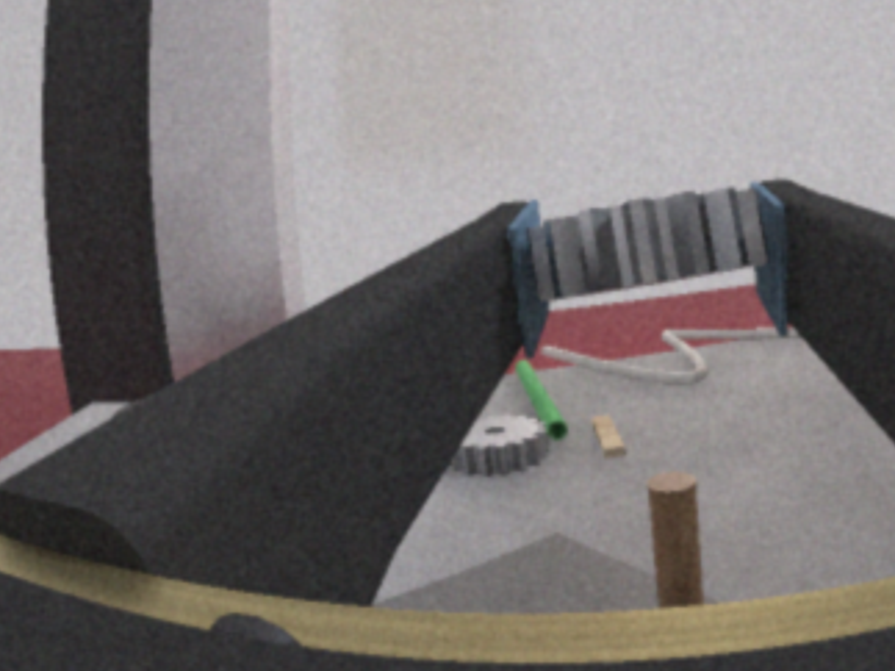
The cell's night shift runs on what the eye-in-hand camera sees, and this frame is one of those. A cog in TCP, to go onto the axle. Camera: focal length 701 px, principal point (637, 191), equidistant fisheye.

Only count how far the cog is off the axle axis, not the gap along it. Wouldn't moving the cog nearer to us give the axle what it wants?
No
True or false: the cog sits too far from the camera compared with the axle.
False
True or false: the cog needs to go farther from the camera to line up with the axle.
True
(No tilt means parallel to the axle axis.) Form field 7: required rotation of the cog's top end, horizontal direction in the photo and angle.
Right, 5°
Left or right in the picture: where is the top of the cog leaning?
Left
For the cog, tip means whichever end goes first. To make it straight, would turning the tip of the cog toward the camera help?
No
